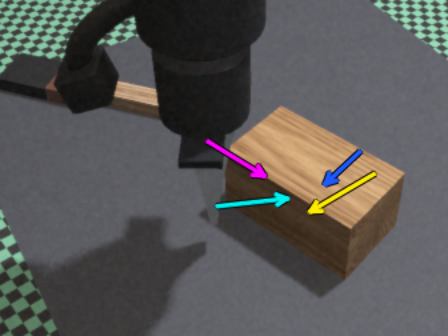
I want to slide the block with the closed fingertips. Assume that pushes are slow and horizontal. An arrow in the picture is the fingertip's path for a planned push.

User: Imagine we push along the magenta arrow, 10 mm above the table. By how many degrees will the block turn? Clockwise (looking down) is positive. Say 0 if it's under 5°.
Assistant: 0
